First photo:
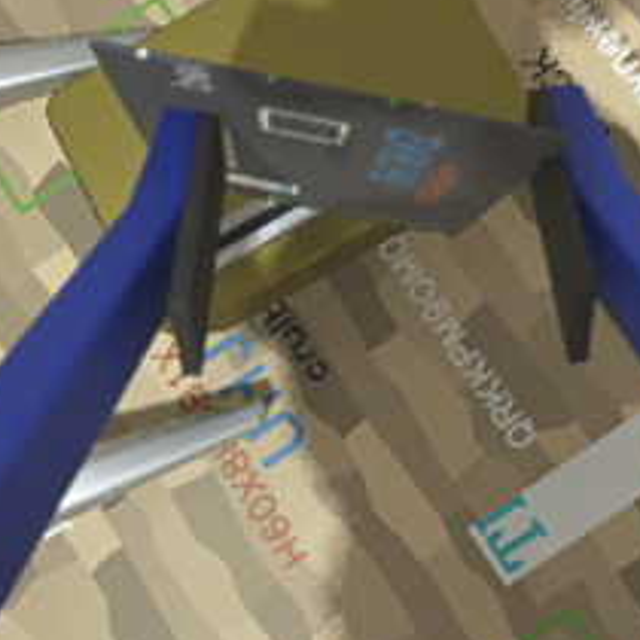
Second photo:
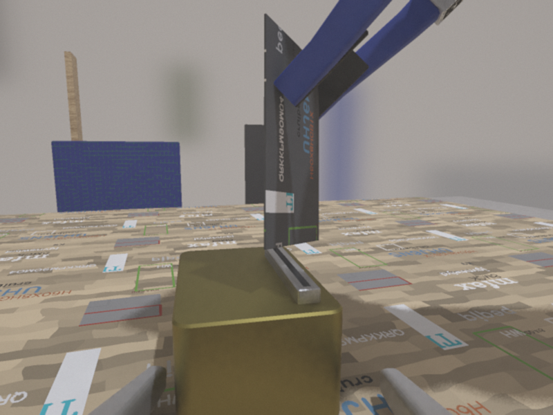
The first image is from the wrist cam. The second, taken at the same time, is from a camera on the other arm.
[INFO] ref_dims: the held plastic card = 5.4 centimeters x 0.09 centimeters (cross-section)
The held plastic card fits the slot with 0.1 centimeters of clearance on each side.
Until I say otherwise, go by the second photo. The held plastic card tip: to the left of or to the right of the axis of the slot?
Right
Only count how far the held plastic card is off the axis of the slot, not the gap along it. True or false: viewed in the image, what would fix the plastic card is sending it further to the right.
False
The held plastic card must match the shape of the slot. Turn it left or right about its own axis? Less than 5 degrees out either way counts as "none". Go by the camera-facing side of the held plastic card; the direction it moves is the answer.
Right
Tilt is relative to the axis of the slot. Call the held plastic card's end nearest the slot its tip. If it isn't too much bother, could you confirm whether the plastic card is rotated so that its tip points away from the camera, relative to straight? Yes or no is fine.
No
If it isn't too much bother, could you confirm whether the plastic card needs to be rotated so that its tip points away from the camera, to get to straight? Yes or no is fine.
Yes
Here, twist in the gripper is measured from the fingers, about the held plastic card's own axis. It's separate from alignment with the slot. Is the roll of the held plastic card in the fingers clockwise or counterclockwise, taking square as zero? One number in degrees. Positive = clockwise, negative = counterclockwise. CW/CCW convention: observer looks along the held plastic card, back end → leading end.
13
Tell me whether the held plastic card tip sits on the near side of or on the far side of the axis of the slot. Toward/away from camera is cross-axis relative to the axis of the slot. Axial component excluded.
Far side
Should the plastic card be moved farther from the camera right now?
No
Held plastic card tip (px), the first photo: [310, 206]
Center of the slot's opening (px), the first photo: [302, 196]
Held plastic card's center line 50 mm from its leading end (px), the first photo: [320, 153]
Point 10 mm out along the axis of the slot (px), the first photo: [294, 190]
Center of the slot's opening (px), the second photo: [287, 262]
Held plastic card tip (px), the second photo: [295, 244]
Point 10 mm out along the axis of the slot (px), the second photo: [287, 239]
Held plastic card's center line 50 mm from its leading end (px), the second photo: [295, 127]
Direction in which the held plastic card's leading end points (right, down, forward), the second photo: [0.00, 1.00, -0.02]
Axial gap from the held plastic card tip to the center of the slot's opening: 7.5 mm
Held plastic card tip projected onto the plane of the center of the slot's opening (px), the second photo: [295, 261]
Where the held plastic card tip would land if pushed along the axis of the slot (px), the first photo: [316, 210]
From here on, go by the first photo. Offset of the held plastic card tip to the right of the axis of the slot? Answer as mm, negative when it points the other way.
2.7
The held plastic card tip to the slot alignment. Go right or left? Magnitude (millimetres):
Left, 2.7 mm
